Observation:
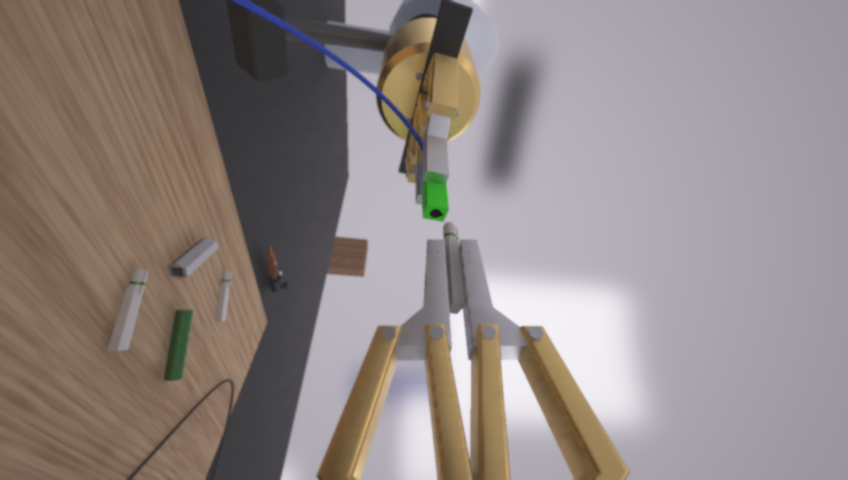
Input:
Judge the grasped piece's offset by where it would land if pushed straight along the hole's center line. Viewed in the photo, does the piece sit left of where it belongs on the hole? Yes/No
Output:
No

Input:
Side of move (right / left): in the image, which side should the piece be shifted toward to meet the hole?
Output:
Left

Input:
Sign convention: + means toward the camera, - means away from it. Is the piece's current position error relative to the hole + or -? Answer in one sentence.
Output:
The error is +.

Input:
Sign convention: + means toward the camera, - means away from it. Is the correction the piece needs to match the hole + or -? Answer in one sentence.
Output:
The correction is -.

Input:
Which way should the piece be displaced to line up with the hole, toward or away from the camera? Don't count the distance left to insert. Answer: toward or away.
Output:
away
